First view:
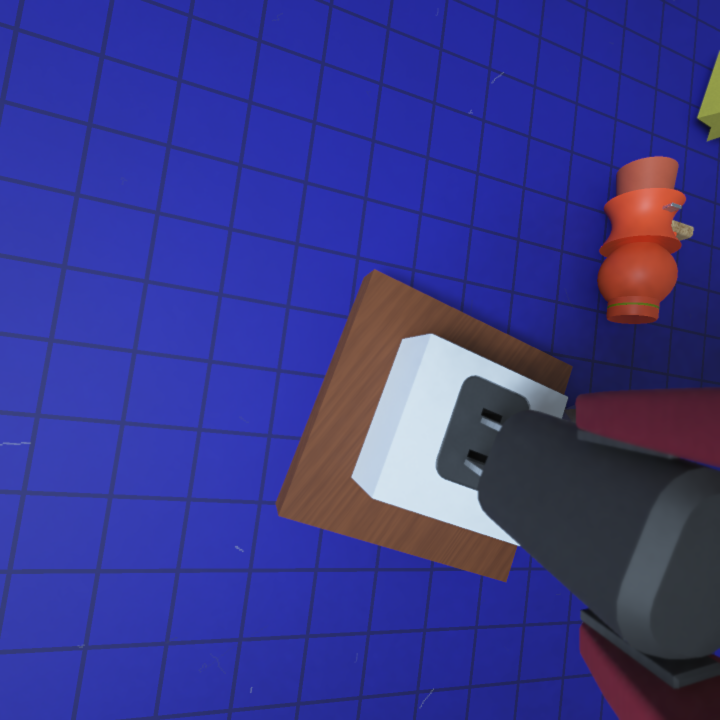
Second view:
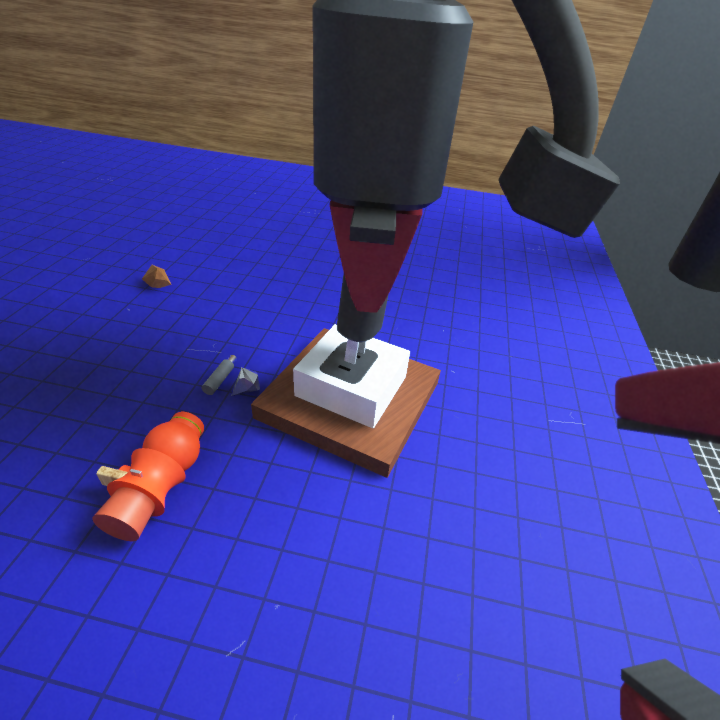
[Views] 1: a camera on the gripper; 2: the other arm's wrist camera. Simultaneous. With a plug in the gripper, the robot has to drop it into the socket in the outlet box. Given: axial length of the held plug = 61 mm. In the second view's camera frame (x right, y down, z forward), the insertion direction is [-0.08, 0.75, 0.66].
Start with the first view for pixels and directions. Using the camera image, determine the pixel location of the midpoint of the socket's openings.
(485, 435)

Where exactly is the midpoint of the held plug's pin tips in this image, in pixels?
(481, 443)

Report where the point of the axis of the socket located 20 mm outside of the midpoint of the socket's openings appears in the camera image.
(532, 449)

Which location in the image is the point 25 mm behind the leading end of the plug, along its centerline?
(538, 476)

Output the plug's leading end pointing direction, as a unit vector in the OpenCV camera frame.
[-0.21, -0.09, 0.97]

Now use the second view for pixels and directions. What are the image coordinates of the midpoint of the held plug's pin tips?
(354, 357)

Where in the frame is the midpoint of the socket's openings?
(349, 361)

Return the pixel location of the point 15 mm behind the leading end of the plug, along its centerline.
(358, 335)

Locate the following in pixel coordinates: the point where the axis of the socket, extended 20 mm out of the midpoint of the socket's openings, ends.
(351, 334)

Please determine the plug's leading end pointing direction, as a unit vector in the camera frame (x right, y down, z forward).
[-0.16, 0.81, 0.57]

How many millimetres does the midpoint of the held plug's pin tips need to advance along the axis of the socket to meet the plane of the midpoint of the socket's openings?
2.2 mm

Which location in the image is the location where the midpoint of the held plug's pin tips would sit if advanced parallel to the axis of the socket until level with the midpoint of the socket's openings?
(354, 360)

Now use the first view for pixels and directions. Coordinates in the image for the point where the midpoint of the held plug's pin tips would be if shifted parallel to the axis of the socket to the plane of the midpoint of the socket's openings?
(477, 442)

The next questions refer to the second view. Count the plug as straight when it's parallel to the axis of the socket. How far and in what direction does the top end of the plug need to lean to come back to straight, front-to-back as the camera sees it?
6.3° toward the camera

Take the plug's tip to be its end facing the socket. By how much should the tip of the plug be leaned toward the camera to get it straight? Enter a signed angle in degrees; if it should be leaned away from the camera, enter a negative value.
-6.3°

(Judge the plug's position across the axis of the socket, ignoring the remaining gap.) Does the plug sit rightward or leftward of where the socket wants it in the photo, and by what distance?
Rightward, 2.7 mm

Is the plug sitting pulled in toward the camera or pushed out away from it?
Pushed out away from the camera, 1.6 mm.

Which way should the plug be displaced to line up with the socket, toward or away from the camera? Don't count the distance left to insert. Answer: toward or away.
toward

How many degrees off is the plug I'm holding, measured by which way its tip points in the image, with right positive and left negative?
-4.4°

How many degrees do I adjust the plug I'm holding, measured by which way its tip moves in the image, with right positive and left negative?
4.4°

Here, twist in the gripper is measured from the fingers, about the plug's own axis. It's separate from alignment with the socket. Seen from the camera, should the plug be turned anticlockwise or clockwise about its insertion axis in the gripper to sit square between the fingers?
Anticlockwise

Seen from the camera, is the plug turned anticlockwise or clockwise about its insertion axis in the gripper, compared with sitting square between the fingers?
Clockwise
